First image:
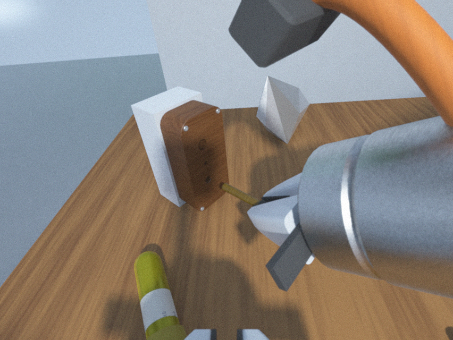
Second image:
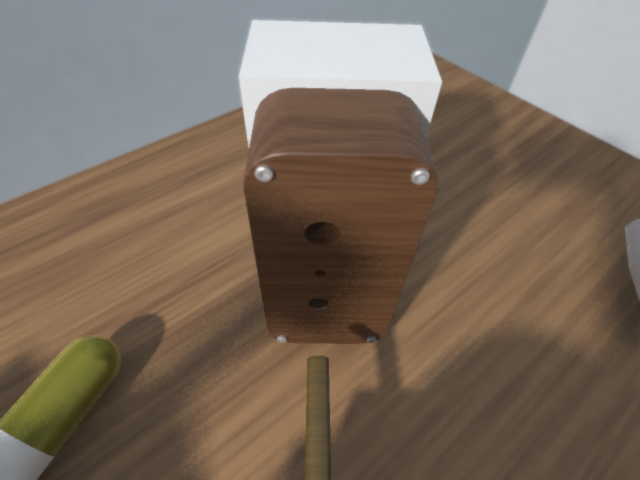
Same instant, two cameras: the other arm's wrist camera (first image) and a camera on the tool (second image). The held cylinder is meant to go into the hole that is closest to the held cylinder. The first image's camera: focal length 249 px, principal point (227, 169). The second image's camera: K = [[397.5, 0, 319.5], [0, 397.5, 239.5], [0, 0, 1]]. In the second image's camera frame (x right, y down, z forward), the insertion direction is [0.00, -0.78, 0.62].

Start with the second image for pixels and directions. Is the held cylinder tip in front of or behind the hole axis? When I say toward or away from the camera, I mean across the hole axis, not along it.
In front

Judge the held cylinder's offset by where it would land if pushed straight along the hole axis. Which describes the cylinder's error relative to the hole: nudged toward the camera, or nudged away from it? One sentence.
It's nudged toward the camera.
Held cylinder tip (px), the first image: (224, 186)
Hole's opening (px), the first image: (208, 179)
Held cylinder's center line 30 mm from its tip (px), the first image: (251, 200)
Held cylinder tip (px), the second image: (317, 359)
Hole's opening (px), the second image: (318, 304)
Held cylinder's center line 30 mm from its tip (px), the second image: (318, 470)
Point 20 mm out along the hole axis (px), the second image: (318, 359)
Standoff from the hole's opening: 21 mm
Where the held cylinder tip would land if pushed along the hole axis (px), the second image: (318, 300)
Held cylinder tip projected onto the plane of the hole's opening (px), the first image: (207, 177)

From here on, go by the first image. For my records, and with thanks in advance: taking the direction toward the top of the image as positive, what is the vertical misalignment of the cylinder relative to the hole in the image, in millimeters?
+1 mm

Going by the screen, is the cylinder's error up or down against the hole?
The error is up on the screen.

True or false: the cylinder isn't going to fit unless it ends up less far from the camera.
False

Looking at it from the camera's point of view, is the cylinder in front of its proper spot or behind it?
front
